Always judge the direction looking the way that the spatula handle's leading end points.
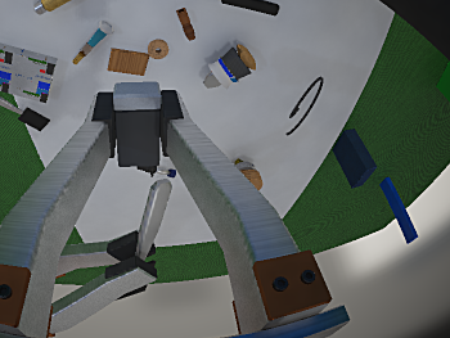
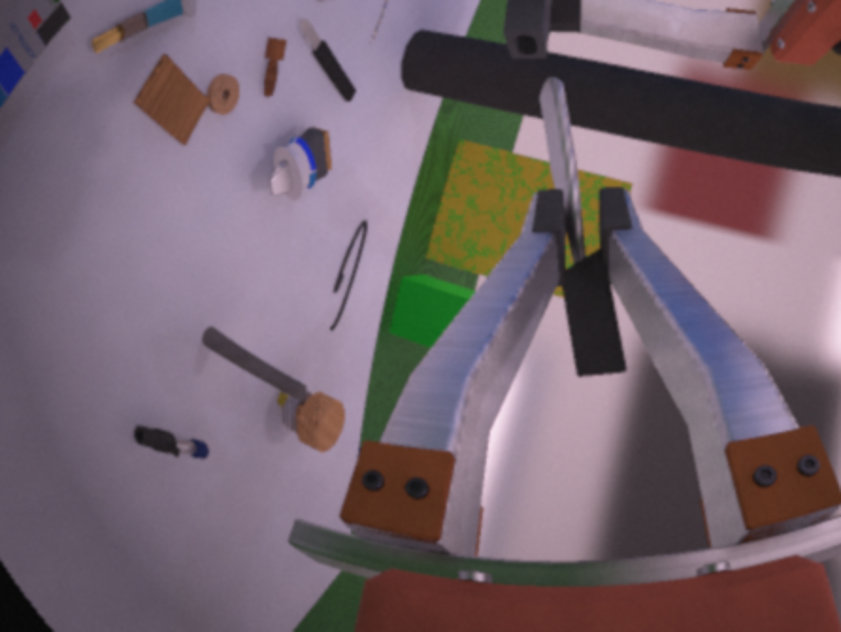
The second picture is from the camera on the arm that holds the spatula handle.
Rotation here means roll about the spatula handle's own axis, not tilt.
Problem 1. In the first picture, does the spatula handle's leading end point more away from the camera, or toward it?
toward
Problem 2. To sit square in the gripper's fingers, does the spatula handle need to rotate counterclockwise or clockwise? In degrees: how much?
counterclockwise, 28°
